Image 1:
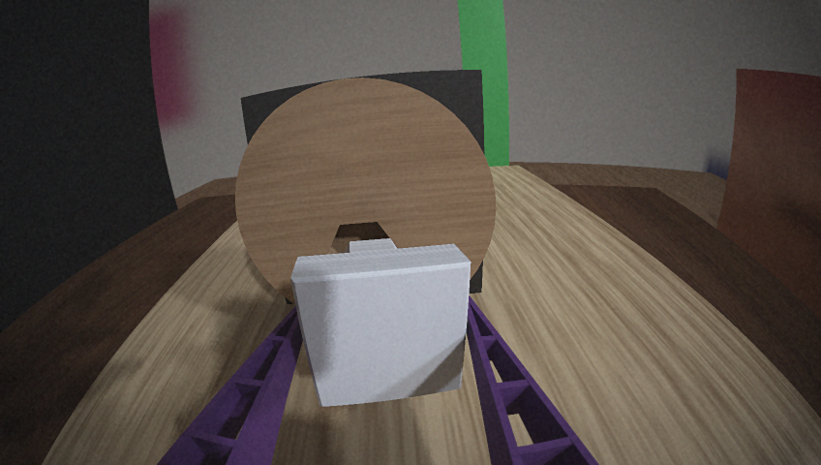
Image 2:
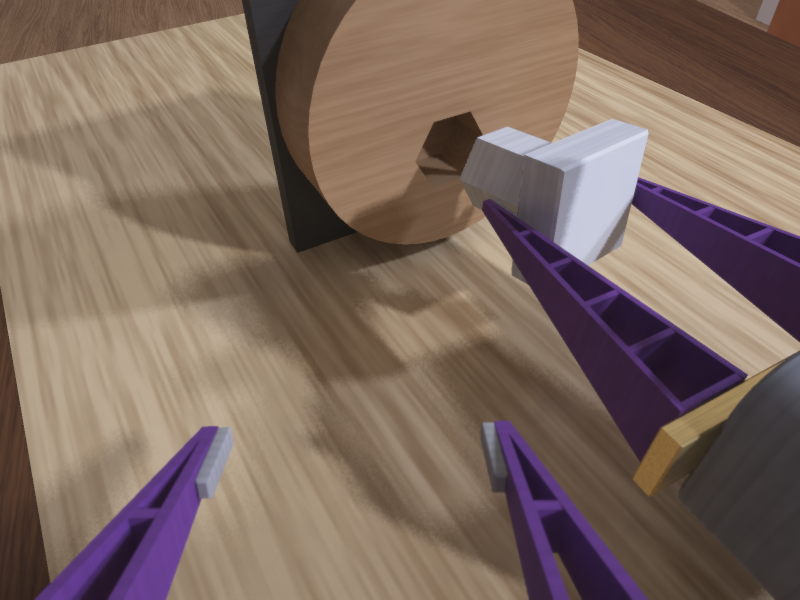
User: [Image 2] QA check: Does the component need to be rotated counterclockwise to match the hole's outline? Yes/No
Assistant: Yes
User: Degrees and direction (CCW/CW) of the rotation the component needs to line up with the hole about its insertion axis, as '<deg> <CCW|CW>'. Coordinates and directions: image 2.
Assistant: 4 CCW
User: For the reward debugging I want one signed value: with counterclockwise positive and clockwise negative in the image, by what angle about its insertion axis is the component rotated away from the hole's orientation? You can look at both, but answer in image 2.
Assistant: -4°
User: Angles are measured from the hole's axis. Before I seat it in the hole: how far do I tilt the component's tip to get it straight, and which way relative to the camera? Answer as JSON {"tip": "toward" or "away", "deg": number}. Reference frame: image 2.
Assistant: {"tip": "away", "deg": 4}
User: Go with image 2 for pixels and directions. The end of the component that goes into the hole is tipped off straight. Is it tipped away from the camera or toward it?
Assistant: toward
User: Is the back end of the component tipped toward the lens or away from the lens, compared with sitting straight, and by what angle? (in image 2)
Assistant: Away from the lens, 4°
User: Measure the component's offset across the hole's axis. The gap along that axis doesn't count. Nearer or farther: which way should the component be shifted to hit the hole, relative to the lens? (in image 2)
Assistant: Nearer
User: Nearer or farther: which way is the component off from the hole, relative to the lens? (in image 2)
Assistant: Farther
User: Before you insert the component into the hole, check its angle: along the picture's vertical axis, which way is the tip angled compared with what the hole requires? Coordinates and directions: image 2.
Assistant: Down
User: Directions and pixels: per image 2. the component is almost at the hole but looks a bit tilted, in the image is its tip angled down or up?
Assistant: its tip is angled down.
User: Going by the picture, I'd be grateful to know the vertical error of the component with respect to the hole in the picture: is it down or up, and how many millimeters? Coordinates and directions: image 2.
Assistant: Up, 4.2 mm
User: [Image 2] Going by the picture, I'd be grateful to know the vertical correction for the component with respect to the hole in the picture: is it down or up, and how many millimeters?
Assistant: Down, 4.2 mm
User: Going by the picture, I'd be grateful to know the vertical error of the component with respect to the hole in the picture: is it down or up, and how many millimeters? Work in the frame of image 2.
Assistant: Up, 4.2 mm
